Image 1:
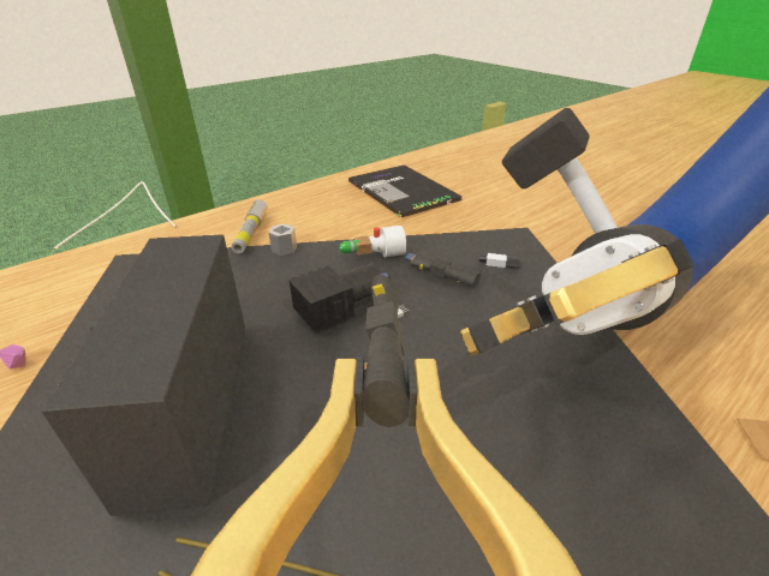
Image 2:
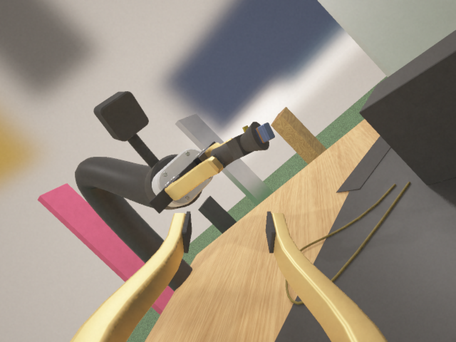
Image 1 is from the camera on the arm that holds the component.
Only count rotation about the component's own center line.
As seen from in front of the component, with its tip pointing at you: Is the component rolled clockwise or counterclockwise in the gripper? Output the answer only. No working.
Clockwise

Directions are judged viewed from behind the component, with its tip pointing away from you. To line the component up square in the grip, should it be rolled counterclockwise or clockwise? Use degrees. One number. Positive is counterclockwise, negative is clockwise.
-17

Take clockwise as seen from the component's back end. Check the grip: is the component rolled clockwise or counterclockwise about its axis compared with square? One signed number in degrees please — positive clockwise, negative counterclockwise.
-17
